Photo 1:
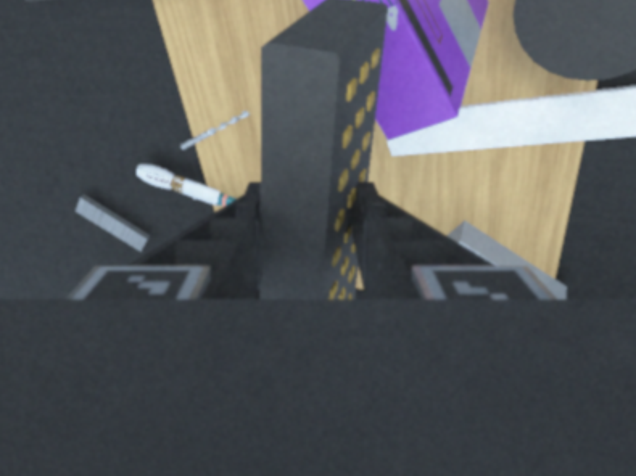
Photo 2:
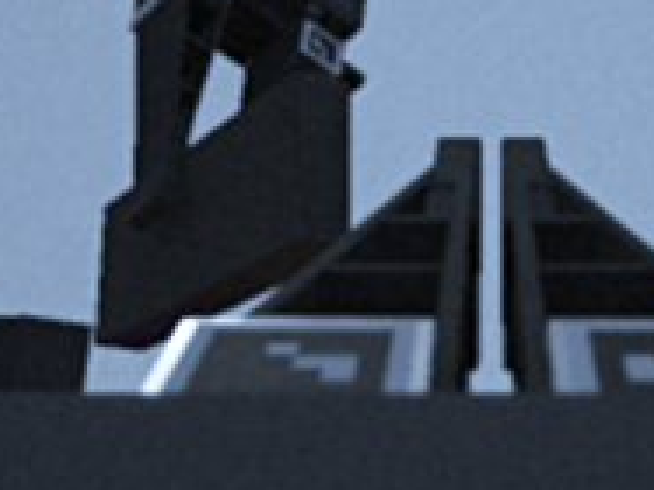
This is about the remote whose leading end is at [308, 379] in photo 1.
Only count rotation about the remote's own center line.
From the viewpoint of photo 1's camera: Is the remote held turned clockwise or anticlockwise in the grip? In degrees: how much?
18.3° clockwise
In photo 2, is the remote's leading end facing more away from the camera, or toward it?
toward
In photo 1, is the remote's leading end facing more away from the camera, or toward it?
away
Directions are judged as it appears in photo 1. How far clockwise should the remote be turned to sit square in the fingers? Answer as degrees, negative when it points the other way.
-18.3
